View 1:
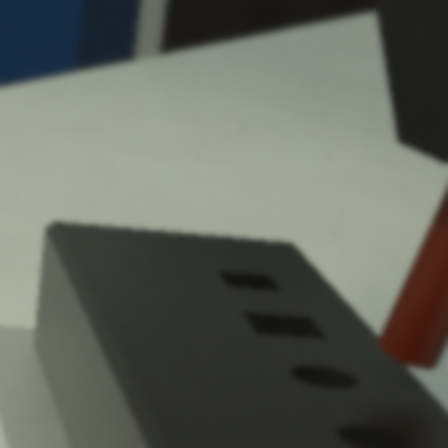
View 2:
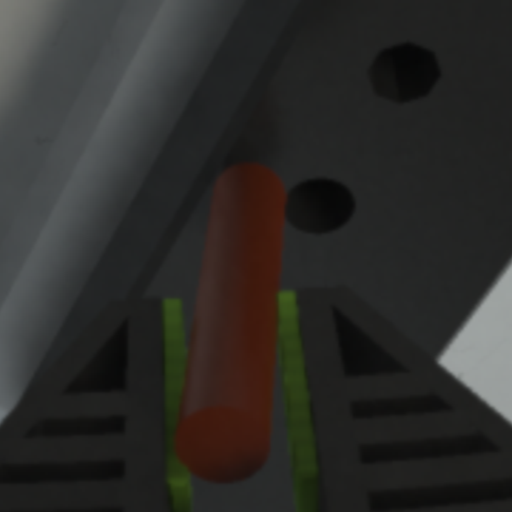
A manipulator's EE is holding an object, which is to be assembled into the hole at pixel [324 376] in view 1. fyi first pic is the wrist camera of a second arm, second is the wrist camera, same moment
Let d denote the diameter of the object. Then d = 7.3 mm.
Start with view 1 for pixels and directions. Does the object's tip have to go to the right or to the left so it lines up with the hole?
Left
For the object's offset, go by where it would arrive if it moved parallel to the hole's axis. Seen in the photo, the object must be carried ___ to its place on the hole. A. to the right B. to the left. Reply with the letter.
B
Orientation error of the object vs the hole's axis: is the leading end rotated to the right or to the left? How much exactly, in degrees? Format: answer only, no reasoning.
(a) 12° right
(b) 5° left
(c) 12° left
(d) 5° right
c
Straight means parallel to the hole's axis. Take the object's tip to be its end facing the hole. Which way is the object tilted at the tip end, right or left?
Left
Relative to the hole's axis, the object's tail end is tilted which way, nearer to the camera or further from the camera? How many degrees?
Nearer, 6°
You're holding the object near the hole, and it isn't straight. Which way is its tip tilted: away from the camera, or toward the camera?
away
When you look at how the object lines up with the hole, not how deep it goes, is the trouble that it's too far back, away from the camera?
Yes
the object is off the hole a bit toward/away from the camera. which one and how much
away, 2 mm
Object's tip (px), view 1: (408, 351)
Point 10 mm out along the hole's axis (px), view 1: (341, 286)
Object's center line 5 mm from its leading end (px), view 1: (427, 310)
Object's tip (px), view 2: (249, 195)
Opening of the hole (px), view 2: (318, 206)
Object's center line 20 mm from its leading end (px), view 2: (238, 291)
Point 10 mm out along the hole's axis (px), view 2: (324, 269)
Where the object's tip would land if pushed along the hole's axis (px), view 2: (248, 172)
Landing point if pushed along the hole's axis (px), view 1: (400, 385)
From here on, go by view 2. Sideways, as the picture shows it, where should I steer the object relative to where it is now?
Further right
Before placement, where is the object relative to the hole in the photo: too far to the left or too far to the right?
It's too far to the left.
